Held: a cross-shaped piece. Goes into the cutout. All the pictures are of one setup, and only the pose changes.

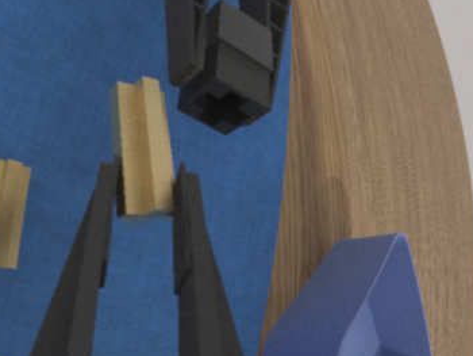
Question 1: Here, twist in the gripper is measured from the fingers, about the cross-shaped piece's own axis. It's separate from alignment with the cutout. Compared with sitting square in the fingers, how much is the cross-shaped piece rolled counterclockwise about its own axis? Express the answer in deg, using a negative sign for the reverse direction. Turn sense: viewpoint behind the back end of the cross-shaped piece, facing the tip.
-24
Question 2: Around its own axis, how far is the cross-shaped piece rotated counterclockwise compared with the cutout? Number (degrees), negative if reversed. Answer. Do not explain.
-1
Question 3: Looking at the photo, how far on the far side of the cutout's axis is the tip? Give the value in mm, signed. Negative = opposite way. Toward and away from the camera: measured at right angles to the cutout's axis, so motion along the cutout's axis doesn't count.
-6.9
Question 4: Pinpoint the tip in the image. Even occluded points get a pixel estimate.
(136, 91)
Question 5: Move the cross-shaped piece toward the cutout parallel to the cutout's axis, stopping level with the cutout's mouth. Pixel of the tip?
(139, 82)

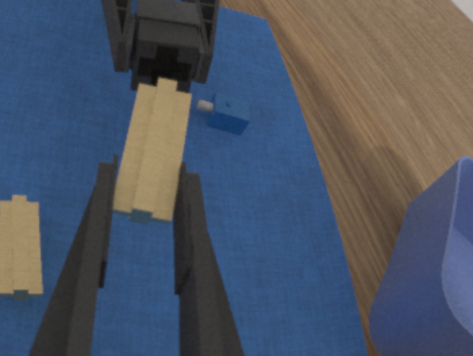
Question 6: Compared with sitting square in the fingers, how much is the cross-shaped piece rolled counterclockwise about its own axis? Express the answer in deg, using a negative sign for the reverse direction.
+1
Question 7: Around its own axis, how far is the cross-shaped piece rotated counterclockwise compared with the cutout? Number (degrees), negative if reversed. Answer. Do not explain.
0
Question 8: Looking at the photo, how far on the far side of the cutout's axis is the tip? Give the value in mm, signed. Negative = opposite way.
-3.1
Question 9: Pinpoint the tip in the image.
(164, 93)
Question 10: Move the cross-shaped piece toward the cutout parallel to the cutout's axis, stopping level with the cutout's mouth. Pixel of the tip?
(163, 62)

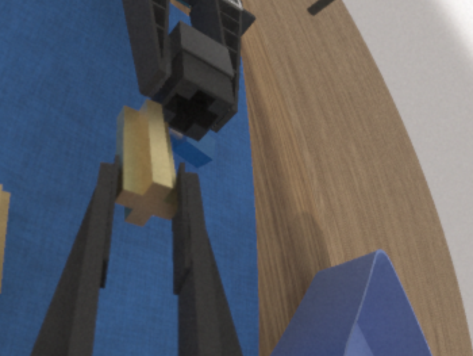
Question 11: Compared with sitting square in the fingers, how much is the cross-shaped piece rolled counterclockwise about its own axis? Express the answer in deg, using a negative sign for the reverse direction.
-19
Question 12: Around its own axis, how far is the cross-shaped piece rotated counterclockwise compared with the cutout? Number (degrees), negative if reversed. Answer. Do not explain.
+4
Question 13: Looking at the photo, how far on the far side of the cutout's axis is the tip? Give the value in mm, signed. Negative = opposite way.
-2.0
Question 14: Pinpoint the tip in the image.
(142, 120)
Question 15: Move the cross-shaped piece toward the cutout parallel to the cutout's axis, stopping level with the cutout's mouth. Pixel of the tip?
(143, 107)
